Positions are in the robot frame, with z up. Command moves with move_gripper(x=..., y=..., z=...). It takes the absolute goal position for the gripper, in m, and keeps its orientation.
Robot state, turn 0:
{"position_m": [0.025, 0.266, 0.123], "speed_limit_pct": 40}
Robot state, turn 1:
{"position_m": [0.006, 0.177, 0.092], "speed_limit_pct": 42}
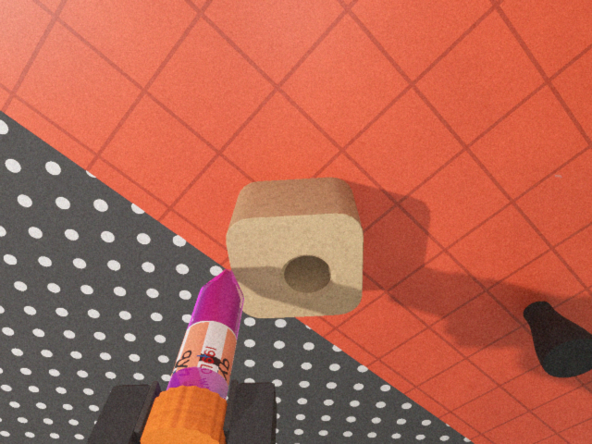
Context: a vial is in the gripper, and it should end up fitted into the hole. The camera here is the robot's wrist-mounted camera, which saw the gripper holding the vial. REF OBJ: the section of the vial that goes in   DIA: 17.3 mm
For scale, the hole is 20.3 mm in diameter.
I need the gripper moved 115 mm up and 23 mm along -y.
move_gripper(x=0.006, y=0.154, z=0.207)
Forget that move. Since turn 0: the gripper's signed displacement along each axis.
[-0.019, -0.089, -0.031]
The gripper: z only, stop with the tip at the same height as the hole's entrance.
move_gripper(x=0.006, y=0.177, z=0.091)
